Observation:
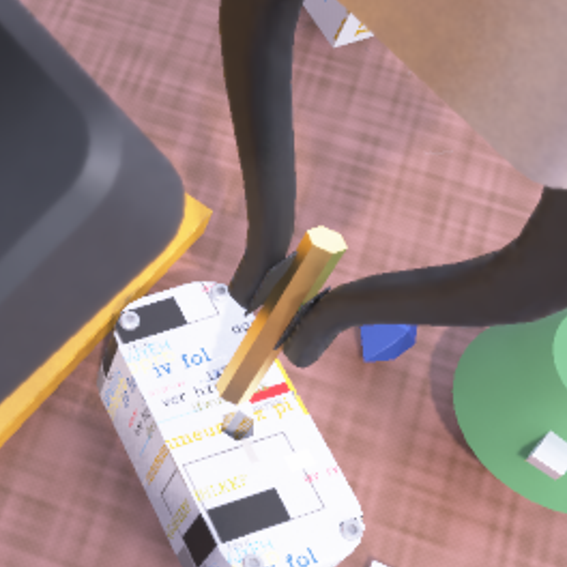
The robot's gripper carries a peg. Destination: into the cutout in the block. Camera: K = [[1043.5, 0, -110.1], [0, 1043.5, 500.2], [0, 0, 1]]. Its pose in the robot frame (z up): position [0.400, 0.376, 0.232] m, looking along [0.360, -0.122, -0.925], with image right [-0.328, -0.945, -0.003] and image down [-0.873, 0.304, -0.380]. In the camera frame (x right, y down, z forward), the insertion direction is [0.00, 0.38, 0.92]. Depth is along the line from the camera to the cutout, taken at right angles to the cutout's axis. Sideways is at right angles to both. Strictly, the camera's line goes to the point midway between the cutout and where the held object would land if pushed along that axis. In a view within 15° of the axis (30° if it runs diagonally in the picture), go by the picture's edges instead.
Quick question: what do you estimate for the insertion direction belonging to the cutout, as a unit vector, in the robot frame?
[0.00, 0.00, -1.00]
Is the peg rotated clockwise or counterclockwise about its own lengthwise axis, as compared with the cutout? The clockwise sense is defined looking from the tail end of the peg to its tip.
Counterclockwise
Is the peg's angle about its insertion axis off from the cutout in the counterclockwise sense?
Yes.
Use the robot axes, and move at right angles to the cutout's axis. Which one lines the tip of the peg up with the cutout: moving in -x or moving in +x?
-x
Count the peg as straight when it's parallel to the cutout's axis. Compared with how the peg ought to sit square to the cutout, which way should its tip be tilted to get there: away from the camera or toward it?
Away from the camera
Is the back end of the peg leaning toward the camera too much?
No
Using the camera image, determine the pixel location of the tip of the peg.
(232, 392)
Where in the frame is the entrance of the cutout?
(237, 425)
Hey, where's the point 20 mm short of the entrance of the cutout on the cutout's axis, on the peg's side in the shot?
(264, 386)
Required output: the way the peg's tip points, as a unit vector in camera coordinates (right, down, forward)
[-0.17, 0.60, 0.78]
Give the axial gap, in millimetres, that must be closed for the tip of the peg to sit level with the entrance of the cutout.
14 mm
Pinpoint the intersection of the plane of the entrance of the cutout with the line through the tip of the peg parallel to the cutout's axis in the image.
(215, 420)
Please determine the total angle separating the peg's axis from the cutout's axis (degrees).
18°
